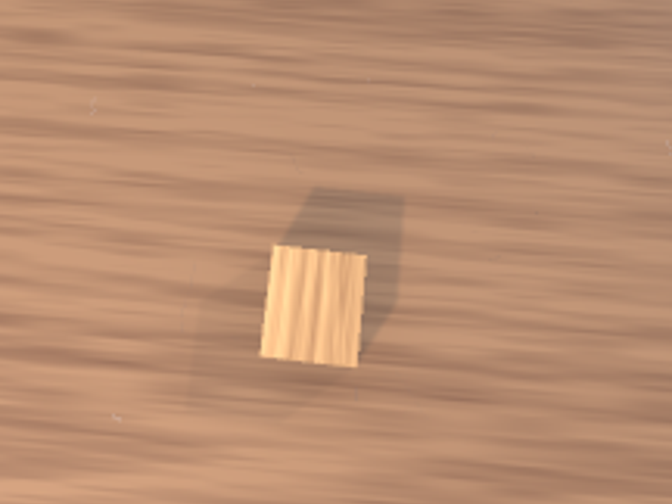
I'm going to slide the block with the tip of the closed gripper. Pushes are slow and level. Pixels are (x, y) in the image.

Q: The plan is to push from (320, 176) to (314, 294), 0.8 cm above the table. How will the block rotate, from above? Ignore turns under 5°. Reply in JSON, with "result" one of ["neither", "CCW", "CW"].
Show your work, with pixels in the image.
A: In the image, it goes mostly down.
The center of mass is at (313, 306).
The push's line passes through the center of mass.
Pushing down, through the center of mass, slides it with almost no turn.
Answer: {"result": "neither"}
